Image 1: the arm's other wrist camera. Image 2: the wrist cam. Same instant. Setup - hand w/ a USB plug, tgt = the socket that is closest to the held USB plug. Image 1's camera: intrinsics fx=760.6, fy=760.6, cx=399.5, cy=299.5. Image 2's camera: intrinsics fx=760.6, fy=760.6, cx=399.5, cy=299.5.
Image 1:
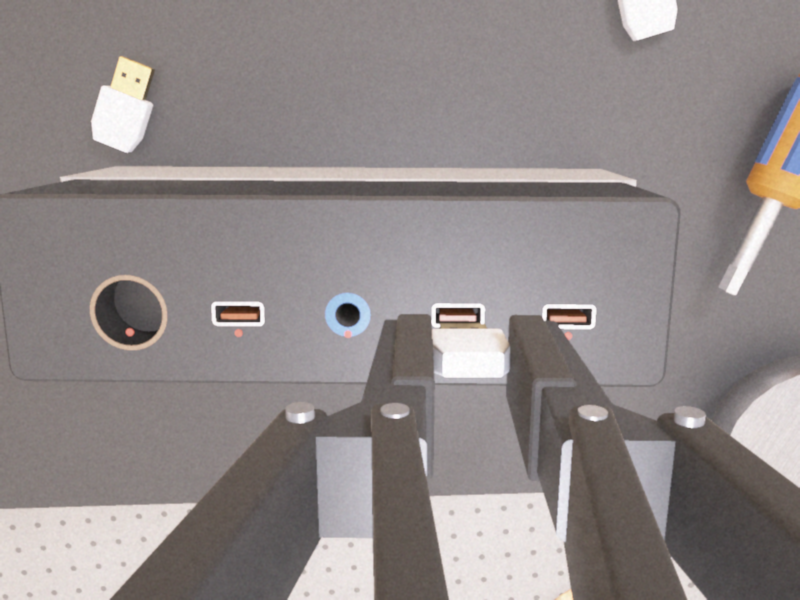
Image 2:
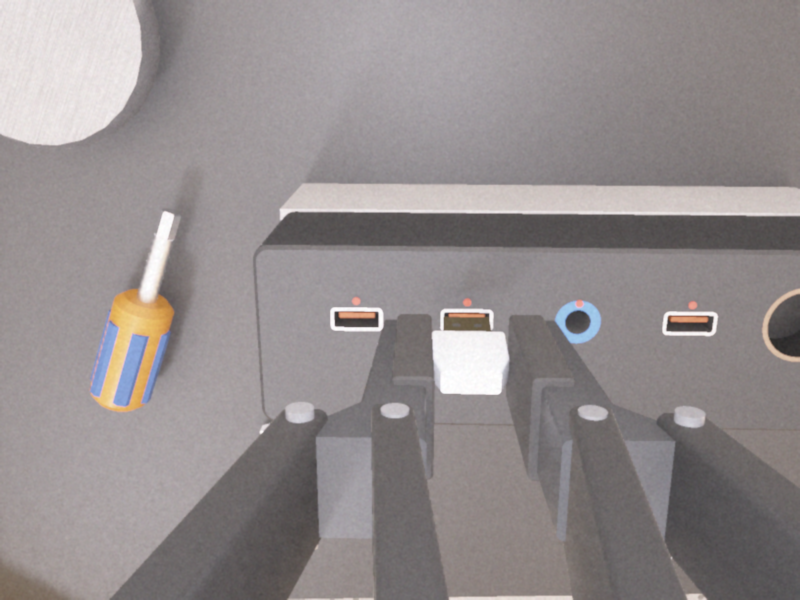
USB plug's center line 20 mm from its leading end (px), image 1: [468, 351]
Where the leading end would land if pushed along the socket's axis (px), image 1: [460, 323]

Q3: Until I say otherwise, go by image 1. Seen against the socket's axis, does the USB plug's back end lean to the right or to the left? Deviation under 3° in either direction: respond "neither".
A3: neither
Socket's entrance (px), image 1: [458, 315]
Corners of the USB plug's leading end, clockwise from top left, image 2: [443, 316], [489, 316], [489, 332], [442, 332]
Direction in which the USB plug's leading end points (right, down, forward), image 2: [0.05, -0.37, 0.93]
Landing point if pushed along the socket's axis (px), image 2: [464, 313]

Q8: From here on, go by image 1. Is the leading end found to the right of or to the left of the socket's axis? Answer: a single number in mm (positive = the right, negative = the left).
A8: 0

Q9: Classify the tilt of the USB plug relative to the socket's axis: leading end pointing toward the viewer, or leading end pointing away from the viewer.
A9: Away

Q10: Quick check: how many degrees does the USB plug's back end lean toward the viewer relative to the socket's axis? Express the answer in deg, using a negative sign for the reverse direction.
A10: +3.1
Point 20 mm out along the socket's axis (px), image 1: [462, 337]
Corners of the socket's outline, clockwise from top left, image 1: [435, 306], [481, 307], [481, 324], [434, 324]
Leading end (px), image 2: [466, 324]

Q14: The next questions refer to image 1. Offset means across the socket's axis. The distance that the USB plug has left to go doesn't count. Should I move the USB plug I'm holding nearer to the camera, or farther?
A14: I should move it nearer.

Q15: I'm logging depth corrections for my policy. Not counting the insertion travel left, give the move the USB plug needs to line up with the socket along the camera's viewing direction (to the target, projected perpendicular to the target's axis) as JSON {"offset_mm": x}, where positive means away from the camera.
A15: {"offset_mm": -2}
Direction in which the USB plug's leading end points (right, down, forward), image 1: [0.00, -0.19, 0.98]
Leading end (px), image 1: [462, 331]
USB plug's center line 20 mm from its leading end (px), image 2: [469, 358]
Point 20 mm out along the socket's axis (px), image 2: [470, 348]
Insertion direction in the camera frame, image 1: [0.02, -0.24, 0.97]
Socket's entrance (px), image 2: [466, 320]
